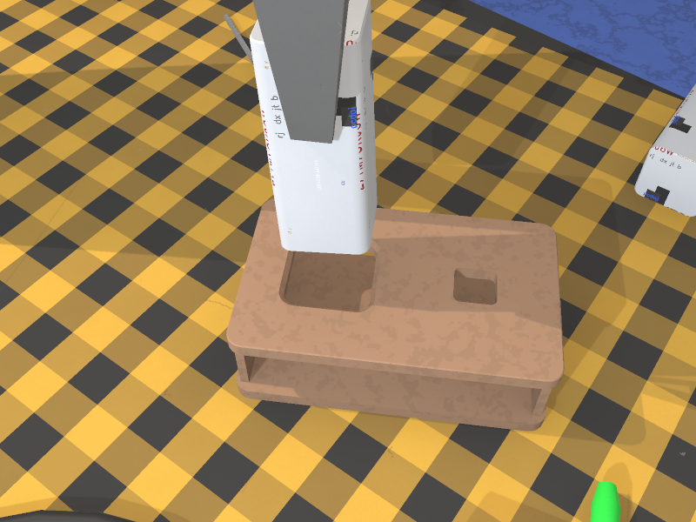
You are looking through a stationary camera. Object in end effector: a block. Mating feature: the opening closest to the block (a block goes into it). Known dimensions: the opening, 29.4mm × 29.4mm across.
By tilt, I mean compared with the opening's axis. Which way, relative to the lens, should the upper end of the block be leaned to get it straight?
Toward the lens
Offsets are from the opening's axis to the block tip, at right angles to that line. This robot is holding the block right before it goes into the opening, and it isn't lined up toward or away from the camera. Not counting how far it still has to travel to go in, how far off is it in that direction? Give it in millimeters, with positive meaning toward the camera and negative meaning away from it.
-1.0 mm
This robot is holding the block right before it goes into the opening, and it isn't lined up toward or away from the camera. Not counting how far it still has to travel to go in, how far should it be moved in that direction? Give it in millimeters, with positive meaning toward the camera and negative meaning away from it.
+1.0 mm
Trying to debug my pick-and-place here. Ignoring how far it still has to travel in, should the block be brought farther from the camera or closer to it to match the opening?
Closer
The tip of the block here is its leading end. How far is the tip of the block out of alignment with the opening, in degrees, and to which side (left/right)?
3 degrees, right
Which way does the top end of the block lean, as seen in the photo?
Left
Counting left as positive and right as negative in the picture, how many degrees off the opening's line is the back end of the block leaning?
3°
